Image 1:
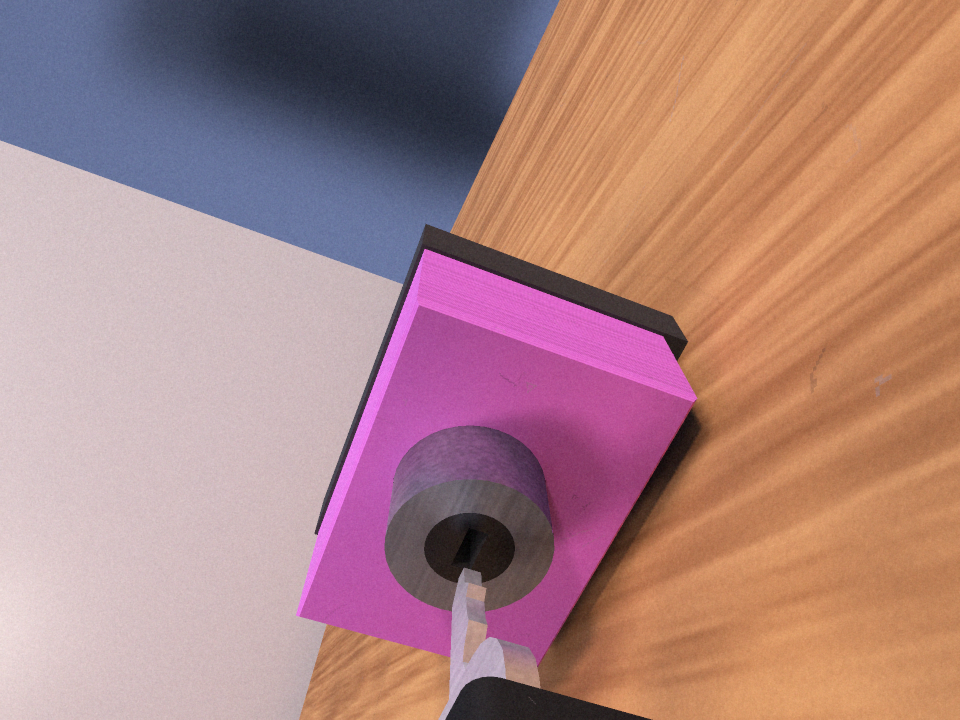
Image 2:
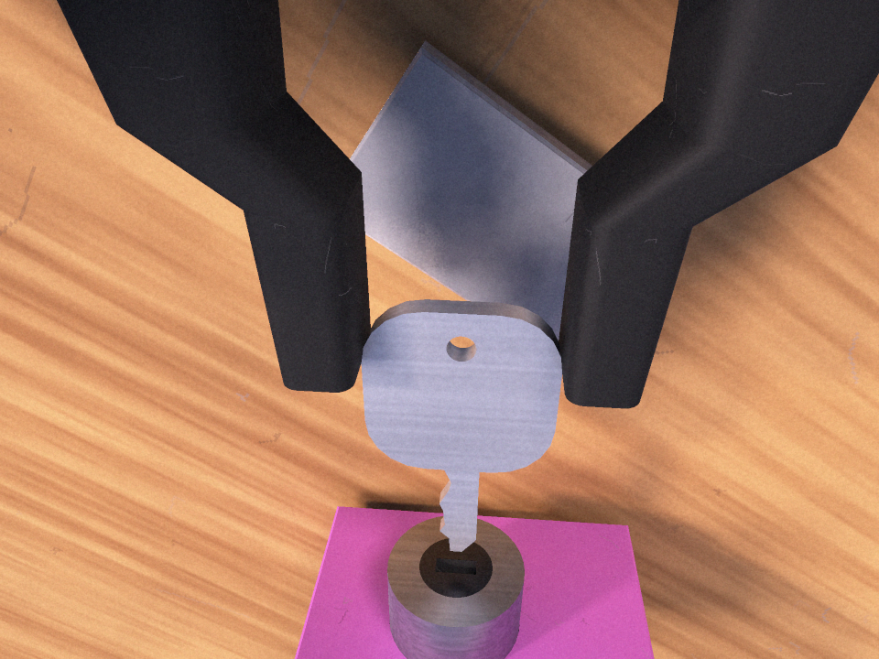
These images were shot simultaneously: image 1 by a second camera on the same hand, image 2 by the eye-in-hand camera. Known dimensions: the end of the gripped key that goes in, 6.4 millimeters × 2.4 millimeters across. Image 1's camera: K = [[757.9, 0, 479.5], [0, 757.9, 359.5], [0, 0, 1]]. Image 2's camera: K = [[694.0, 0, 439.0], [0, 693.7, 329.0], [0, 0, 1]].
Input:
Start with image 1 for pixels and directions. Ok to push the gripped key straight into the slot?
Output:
Yes. It's lined up and straight, so slide it straight in.
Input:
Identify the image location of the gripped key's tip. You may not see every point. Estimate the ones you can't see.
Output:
(469, 575)
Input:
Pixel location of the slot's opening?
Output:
(469, 549)
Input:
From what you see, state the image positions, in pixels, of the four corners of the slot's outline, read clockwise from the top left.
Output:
(468, 527), (488, 533), (470, 570), (451, 564)
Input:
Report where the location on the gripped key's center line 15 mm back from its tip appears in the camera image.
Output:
(469, 668)
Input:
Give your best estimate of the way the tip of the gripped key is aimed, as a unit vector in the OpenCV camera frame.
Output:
[-0.01, -0.44, 0.90]
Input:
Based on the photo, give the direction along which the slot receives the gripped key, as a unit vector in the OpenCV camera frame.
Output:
[-0.01, -0.45, 0.90]
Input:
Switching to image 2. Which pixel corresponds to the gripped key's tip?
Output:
(456, 545)
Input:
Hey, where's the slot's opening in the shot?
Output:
(455, 566)
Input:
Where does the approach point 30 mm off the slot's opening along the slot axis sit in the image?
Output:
(459, 428)
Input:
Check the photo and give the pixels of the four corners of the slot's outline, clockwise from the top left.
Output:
(436, 558), (476, 561), (475, 574), (435, 571)
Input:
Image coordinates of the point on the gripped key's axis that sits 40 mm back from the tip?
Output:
(462, 342)
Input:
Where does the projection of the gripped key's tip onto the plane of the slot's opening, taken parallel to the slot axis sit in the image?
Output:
(455, 566)
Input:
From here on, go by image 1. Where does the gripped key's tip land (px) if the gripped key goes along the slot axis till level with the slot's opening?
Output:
(469, 549)
